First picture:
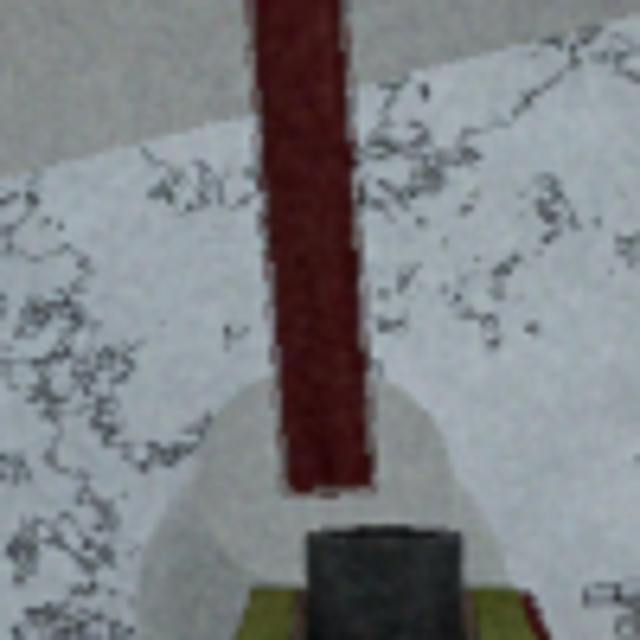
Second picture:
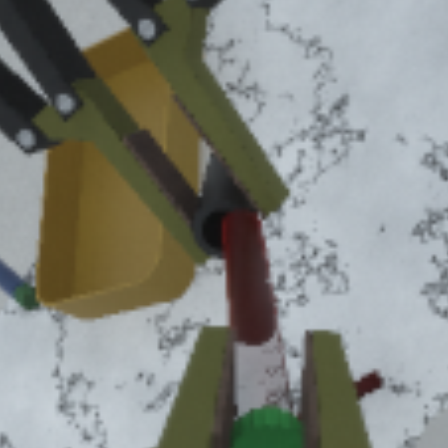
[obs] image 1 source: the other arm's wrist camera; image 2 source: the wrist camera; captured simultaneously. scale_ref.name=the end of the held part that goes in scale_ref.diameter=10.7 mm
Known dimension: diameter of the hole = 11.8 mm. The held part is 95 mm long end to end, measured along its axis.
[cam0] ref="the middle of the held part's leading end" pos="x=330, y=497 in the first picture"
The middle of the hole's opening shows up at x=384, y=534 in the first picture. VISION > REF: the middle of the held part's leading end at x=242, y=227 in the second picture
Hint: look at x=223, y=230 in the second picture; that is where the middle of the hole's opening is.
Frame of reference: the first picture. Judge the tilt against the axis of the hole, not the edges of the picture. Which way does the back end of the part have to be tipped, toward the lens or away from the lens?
Toward the lens
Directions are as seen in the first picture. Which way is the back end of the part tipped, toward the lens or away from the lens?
Away from the lens
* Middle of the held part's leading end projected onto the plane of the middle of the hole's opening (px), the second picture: x=243, y=221
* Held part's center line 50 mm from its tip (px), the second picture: x=253, y=322
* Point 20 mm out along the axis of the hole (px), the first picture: x=384, y=340
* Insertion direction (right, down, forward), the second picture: [0.01, -0.58, 0.82]
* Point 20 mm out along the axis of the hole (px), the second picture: x=217, y=262
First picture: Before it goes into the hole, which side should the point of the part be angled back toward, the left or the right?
It should be angled back toward the left.
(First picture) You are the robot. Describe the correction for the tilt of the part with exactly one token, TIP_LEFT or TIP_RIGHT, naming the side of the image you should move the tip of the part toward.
TIP_LEFT
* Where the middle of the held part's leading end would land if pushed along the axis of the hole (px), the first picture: x=330, y=533
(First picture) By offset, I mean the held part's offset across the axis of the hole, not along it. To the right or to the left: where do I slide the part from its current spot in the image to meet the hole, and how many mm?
To the right, 5.8 mm
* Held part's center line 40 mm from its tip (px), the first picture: x=302, y=100
